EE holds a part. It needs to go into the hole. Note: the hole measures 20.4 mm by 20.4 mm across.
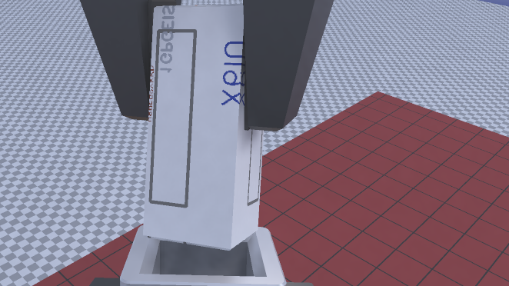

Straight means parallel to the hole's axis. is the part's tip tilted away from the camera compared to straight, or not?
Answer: no
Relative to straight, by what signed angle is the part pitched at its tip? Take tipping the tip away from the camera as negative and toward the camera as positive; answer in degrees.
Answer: +7°
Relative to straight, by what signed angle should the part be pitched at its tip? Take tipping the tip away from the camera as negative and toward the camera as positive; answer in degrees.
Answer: -7°
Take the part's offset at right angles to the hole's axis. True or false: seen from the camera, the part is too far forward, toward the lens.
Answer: False
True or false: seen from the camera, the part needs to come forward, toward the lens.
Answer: True
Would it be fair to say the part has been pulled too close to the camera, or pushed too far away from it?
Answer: pushed
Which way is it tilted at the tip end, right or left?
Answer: left
